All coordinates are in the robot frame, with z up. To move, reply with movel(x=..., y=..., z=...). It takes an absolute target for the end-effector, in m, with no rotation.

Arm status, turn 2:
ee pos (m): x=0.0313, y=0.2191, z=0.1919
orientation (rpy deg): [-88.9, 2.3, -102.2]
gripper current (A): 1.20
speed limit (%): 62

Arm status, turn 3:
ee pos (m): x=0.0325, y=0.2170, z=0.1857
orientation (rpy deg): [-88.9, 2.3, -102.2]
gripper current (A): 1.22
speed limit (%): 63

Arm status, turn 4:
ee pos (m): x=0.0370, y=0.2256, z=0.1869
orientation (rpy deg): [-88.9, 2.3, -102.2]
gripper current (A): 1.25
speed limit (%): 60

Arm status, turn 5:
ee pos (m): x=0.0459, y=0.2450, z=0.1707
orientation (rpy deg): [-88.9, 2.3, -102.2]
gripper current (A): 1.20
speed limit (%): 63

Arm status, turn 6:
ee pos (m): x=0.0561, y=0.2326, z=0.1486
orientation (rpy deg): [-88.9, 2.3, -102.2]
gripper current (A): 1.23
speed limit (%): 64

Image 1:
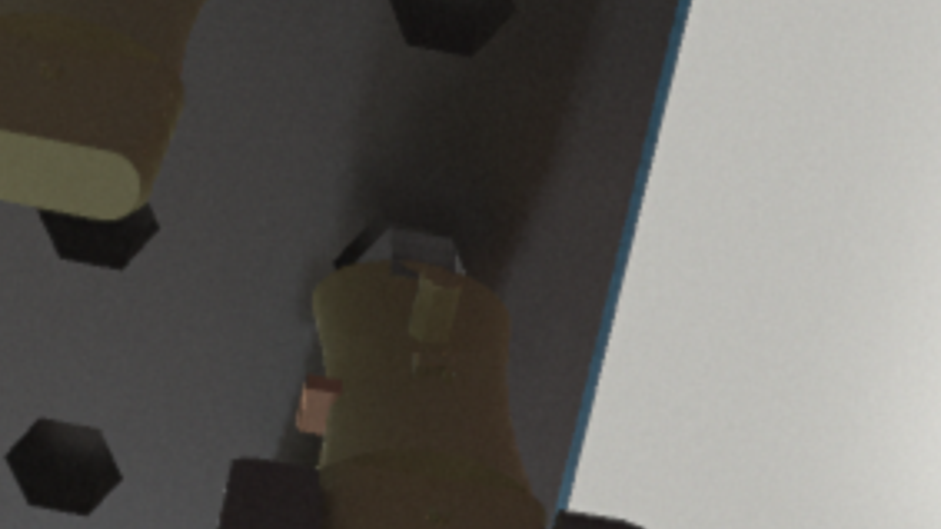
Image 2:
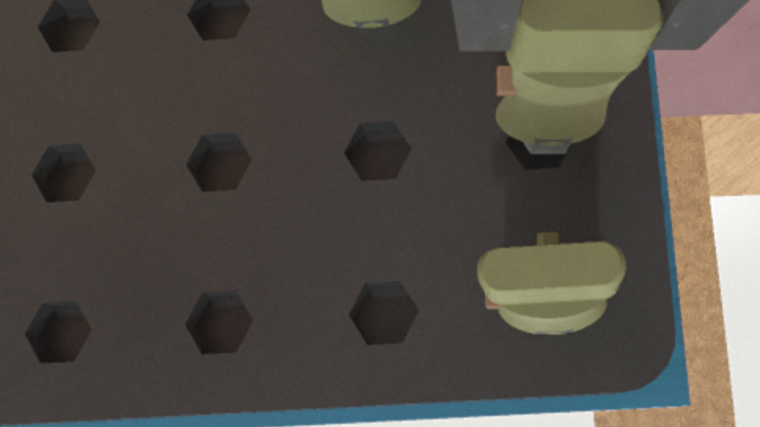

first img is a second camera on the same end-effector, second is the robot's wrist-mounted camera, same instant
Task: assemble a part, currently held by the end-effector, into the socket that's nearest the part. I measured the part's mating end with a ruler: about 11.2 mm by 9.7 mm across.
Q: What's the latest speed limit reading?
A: 64%

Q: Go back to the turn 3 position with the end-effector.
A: movel(x=0.0325, y=0.2170, z=0.1857)
